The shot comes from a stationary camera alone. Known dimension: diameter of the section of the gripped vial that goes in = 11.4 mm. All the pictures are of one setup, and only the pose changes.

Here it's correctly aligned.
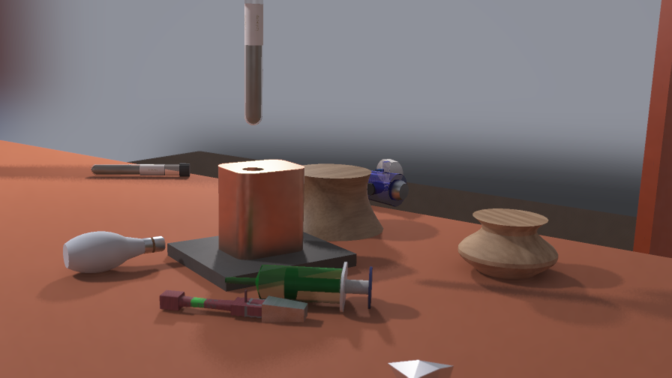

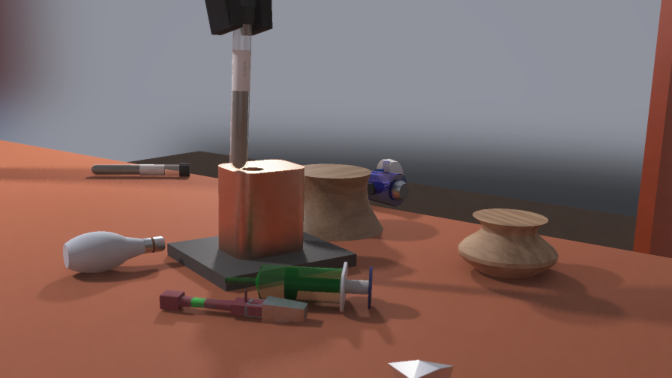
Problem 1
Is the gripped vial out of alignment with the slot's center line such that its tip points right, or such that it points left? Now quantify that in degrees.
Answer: left, 1.4°
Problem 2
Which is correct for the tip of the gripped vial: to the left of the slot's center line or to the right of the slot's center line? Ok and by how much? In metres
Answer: left, 0.009 m
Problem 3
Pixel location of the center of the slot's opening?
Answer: [253, 169]
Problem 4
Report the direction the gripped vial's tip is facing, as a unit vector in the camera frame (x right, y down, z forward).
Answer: [-0.05, 0.98, 0.17]

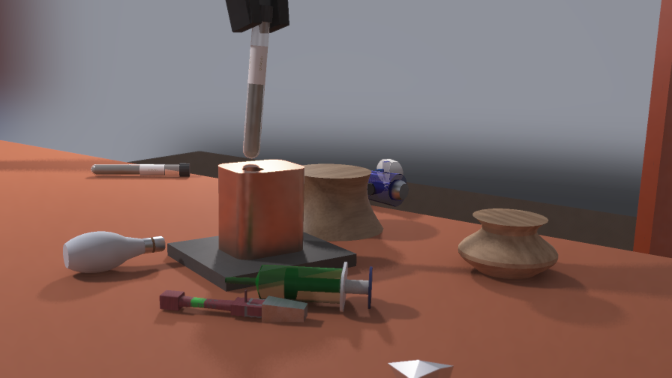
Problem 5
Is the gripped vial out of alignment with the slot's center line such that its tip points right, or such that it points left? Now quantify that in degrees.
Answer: left, 4.0°
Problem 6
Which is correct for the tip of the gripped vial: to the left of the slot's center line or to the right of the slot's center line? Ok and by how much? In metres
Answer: left, 0.002 m
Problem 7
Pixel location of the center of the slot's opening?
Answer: [253, 169]
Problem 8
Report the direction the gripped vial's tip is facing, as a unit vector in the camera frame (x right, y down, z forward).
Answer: [-0.09, 0.98, 0.15]

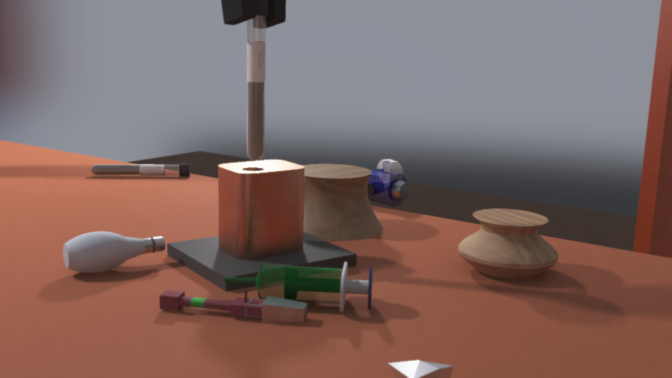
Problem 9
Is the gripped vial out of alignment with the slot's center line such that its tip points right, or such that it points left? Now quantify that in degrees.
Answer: 0.0°
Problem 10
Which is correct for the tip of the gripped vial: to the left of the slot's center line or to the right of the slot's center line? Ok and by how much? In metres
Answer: right, 0.002 m
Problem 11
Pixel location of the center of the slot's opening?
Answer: [253, 169]
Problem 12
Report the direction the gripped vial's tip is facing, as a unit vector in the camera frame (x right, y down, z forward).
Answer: [-0.03, 0.98, 0.20]

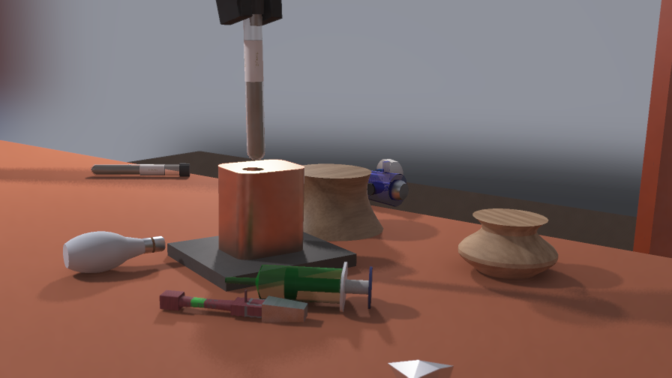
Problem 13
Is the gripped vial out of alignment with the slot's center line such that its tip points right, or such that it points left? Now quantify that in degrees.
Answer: right, 1.8°
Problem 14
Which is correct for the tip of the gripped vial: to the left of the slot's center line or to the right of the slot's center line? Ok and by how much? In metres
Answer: right, 0.002 m
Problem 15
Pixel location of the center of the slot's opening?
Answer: [253, 169]
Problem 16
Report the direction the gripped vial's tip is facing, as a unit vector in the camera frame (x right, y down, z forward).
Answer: [0.00, 0.97, 0.23]

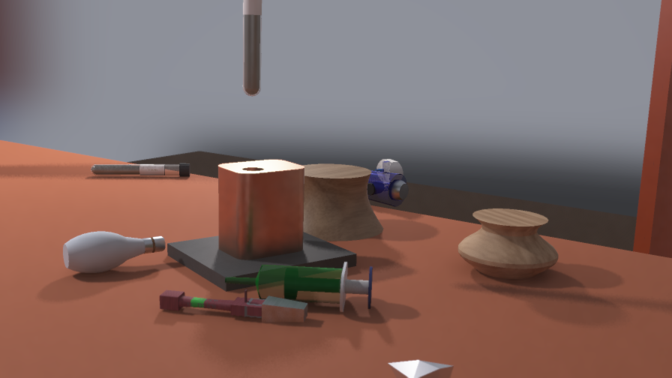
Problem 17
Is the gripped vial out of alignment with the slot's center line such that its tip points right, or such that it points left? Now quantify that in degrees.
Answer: left, 0.2°
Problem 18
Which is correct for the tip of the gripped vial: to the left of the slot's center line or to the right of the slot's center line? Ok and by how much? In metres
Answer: left, 0.001 m
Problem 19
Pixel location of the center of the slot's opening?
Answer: [253, 169]
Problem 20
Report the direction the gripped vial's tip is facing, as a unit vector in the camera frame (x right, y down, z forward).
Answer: [-0.03, 0.98, 0.20]

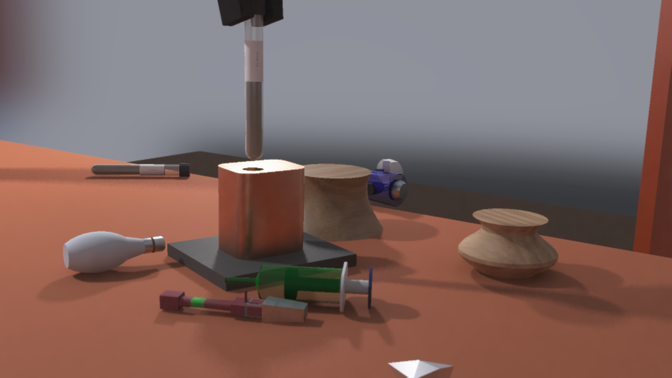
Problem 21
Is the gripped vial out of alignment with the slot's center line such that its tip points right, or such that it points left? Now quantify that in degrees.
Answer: right, 0.6°
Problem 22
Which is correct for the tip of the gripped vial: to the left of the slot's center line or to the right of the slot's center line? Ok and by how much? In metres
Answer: right, 0.001 m
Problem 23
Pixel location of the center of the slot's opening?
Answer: [253, 169]
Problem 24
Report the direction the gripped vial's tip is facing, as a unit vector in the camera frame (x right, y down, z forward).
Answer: [-0.02, 0.98, 0.19]

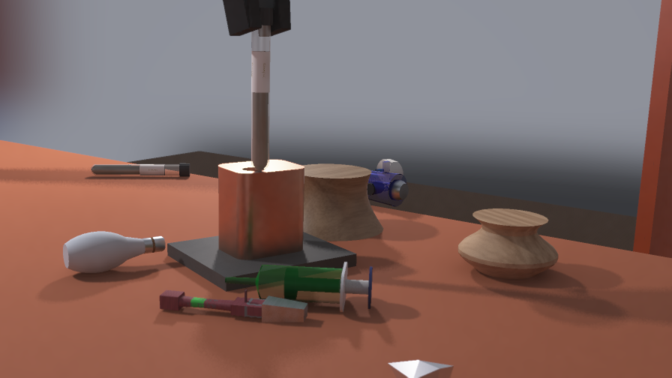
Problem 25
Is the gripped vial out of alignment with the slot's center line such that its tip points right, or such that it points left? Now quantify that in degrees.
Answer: 0.0°
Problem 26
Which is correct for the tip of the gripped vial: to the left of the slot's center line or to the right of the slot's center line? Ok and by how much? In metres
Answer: right, 0.004 m
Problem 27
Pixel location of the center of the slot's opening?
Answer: [253, 169]
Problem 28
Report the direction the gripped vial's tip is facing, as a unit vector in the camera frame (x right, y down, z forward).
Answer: [-0.03, 0.98, 0.20]
